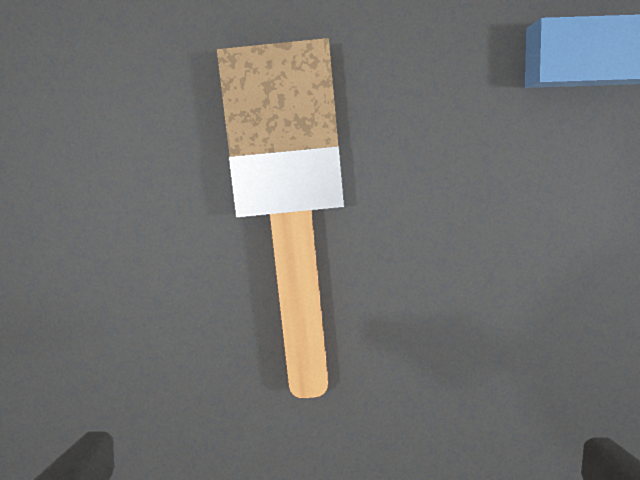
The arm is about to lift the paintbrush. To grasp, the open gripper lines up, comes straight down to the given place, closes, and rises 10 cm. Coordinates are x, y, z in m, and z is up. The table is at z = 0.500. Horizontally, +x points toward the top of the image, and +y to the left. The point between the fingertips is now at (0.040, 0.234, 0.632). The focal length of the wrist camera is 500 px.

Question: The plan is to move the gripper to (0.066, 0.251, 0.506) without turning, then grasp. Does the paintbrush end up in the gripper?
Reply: Yes

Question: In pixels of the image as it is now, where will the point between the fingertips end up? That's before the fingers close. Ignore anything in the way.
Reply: (294, 247)

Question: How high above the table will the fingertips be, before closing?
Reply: 0.006 m

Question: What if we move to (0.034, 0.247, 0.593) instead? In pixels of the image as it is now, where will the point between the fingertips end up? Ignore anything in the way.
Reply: (297, 401)

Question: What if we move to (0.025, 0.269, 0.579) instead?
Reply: (230, 406)

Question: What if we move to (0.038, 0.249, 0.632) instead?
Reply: (277, 466)
